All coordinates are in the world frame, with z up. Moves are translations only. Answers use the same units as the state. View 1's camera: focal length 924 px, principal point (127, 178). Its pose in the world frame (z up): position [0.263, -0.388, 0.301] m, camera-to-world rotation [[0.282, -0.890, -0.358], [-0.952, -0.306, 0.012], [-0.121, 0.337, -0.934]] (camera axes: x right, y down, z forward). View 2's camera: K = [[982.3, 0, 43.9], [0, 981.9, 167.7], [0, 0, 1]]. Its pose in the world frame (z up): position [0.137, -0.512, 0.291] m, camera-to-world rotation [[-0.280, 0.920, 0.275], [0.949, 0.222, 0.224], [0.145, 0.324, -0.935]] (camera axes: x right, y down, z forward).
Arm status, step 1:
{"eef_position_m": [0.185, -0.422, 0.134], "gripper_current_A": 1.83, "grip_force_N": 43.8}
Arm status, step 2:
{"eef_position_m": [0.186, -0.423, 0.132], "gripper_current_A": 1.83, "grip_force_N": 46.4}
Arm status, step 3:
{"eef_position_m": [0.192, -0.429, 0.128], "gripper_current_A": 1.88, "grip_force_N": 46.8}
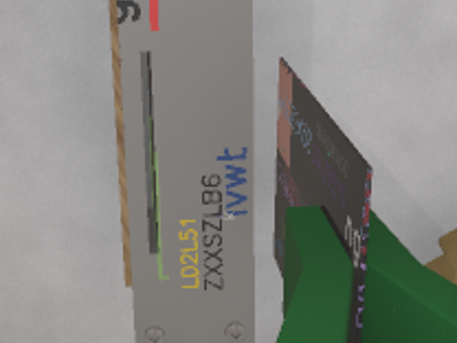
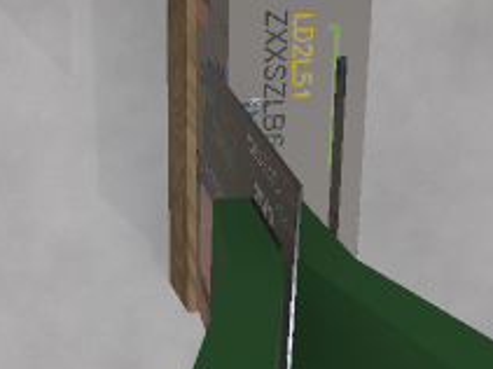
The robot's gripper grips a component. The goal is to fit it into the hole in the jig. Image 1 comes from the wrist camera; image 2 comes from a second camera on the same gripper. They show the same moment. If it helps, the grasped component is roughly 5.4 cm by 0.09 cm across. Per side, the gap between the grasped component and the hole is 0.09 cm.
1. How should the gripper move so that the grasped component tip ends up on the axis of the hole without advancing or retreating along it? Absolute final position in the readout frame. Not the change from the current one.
[0.183, -0.397, 0.132]
